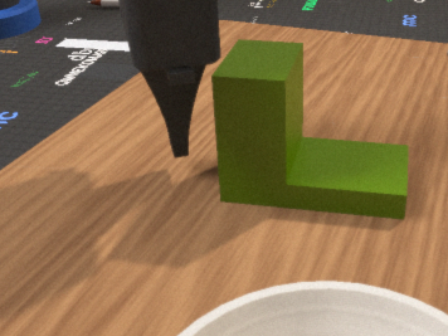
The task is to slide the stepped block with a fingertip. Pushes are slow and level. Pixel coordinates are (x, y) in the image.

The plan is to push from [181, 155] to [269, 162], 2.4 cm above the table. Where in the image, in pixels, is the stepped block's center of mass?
[285, 135]

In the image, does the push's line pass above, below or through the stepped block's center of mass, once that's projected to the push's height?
Below it

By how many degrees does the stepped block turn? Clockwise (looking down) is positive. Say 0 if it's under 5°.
-37
